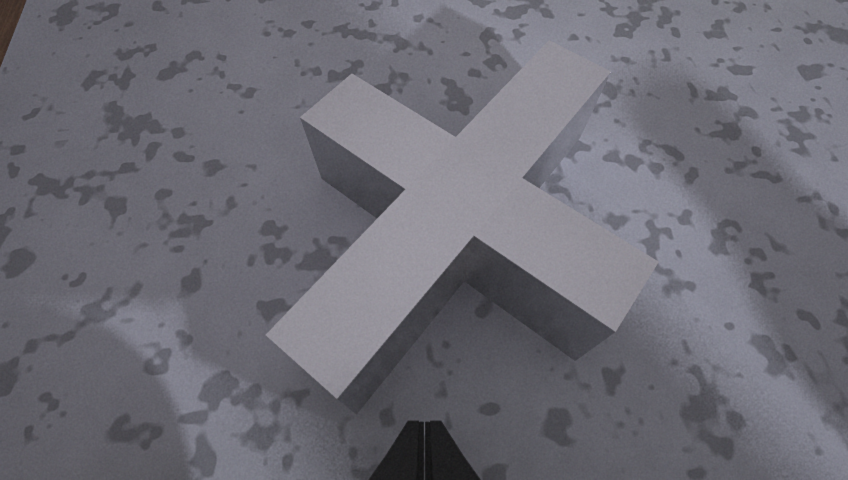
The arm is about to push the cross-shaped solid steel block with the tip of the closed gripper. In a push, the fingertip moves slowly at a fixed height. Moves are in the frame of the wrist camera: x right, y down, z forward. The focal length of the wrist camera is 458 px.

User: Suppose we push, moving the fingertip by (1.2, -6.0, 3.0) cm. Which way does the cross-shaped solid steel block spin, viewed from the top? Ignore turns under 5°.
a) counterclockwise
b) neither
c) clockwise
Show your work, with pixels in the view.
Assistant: The push goes from (424, 442) to (461, 220).
In the view, it goes mostly up.
The center of mass is at (460, 212). Projected to the push's height, it's at (458, 228).
The push's line passes through the center of mass.
Pushing up, through the center of mass, slides it with almost no turn.
Answer: b

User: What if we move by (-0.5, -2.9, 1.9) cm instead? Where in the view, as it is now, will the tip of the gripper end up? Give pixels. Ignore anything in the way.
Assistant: (407, 319)

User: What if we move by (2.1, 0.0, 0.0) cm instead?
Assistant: (505, 442)

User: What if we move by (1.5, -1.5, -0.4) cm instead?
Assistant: (484, 391)
